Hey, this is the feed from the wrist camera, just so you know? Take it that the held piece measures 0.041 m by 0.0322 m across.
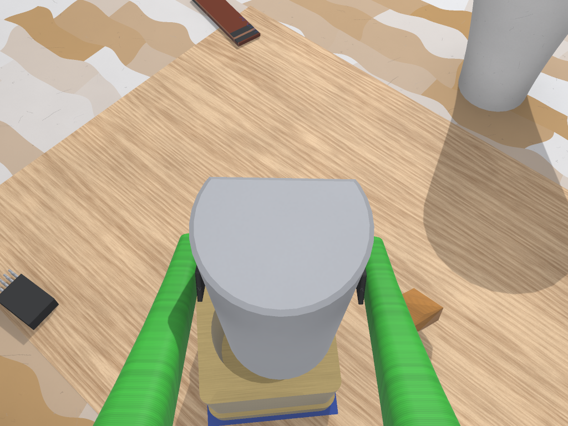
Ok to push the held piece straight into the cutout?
Not yet. Roll the held piece 6.2° anticlockwise, as seen from its tail end. Shift the held piece 6 mm to the left and 3 mm toward the top of the picture. Then guide it straight in.
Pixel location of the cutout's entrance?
(265, 326)
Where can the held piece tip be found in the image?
(280, 324)
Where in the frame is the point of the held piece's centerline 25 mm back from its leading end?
(280, 307)
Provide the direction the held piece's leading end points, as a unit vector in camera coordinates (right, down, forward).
[-0.01, 0.40, 0.92]
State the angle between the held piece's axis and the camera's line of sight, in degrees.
12.6°
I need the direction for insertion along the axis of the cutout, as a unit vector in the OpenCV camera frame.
[-0.01, 0.39, 0.92]
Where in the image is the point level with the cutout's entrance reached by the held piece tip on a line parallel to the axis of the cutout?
(279, 334)
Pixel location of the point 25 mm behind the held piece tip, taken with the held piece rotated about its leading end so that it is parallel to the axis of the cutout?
(280, 308)
